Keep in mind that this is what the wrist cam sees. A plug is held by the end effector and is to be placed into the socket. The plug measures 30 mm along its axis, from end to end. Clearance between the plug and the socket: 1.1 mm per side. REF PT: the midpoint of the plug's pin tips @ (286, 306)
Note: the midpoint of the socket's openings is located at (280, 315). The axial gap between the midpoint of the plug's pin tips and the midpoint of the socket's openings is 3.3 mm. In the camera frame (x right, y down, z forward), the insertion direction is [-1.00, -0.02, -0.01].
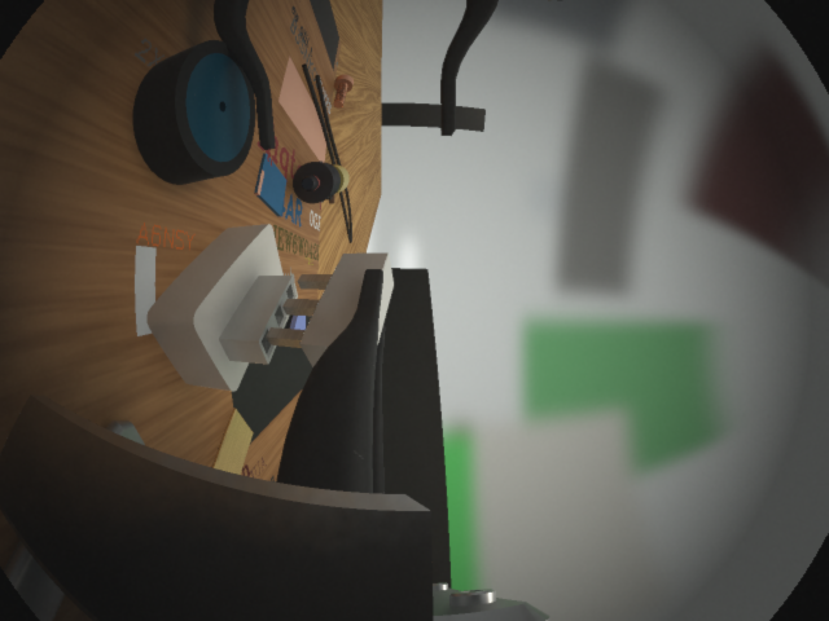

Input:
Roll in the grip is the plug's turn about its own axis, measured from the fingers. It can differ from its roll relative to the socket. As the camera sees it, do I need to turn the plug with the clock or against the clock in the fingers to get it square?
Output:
with
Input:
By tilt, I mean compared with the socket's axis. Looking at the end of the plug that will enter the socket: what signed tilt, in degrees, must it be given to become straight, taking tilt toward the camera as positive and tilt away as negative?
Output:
11°
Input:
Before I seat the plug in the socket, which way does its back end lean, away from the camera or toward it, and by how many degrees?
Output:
Toward the camera, by 11 degrees.
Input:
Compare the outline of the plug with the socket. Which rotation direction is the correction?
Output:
Clockwise
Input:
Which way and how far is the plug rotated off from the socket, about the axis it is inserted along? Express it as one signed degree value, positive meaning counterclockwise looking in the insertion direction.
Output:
+6°
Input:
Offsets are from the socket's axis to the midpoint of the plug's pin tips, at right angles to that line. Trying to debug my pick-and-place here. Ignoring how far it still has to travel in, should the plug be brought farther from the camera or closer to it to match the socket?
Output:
Farther
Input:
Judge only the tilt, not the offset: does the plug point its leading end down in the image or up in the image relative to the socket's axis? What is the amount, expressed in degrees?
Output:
up, 1 deg
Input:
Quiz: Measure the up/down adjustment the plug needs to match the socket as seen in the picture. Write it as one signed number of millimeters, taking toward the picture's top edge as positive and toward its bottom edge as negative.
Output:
-3 mm
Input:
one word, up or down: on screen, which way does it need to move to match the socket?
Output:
down
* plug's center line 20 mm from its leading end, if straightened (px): (348, 307)
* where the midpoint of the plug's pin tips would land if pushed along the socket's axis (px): (277, 306)
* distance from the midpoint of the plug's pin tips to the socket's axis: 4 mm
